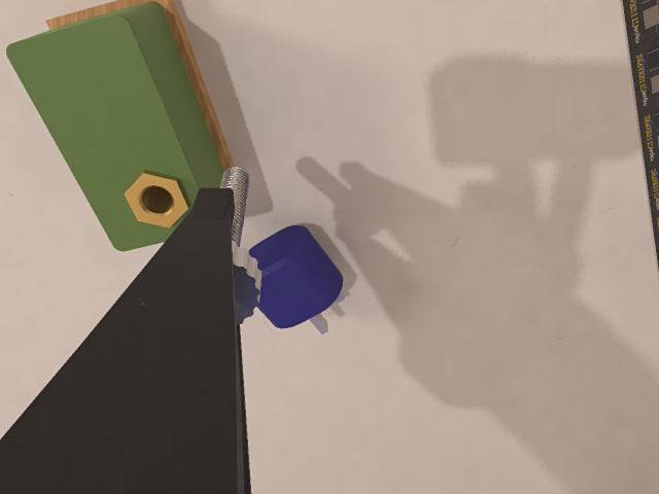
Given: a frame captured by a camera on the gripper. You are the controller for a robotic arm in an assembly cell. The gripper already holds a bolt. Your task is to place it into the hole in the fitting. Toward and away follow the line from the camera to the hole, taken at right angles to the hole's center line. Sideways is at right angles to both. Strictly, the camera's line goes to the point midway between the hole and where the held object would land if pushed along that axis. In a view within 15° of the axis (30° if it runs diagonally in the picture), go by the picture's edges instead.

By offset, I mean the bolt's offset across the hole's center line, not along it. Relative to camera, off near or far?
Near
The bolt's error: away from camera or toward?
Toward the camera.
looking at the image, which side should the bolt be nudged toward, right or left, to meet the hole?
left
